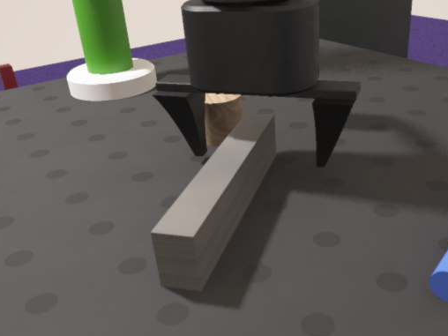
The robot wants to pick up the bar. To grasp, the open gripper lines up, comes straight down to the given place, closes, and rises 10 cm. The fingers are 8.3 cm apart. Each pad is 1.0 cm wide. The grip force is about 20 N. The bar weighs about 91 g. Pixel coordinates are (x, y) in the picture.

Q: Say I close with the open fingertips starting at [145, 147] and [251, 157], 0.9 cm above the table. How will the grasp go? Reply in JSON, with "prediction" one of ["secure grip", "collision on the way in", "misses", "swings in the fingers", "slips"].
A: {"prediction": "collision on the way in"}
